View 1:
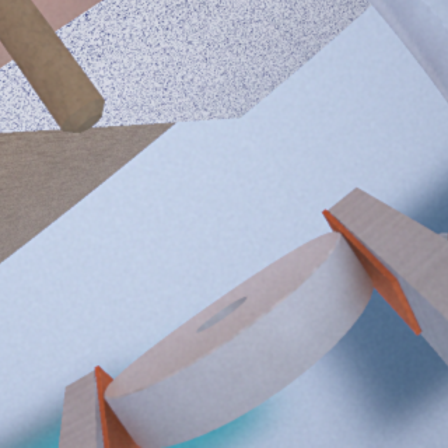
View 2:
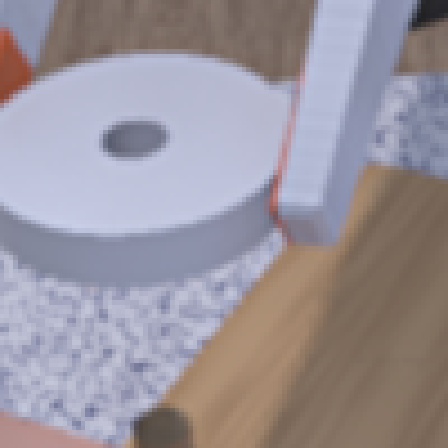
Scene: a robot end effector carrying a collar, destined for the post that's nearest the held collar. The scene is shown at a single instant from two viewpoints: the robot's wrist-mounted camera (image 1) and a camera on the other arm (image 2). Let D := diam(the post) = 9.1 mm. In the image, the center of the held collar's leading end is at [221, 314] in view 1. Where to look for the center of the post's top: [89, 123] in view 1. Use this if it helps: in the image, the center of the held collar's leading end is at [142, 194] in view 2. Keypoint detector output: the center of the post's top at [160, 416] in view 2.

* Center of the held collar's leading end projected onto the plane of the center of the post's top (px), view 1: [86, 119]

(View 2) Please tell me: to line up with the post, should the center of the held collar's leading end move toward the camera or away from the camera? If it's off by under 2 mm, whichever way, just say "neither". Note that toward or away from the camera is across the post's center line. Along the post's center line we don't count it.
Toward

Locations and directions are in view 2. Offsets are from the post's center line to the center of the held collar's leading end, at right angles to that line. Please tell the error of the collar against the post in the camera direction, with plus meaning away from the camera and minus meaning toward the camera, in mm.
+2.9 mm
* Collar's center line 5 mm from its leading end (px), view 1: [239, 339]
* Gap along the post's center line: 38.4 mm
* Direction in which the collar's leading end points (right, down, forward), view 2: [0.08, 0.70, 0.70]
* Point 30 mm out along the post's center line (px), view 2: [138, 257]
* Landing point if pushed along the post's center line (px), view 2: [169, 402]
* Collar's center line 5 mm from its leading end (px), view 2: [138, 165]

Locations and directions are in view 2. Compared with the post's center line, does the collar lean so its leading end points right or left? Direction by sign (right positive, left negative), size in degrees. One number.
0

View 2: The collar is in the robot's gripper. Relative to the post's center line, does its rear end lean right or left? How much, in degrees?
0 deg

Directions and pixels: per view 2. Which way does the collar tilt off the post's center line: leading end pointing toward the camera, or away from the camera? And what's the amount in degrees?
0 deg
